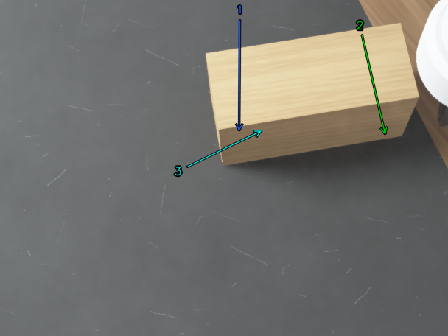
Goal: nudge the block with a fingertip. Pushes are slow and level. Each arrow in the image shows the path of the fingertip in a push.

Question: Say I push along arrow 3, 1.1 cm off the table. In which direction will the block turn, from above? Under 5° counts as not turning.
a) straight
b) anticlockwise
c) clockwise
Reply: a
